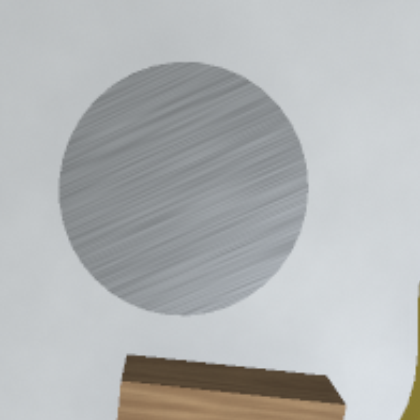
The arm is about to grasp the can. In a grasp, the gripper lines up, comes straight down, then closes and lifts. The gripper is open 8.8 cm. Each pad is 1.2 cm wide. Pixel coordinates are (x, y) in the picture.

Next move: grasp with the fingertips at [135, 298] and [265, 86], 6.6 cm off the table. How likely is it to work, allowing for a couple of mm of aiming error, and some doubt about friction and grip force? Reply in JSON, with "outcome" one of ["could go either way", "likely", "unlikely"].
{"outcome": "likely"}
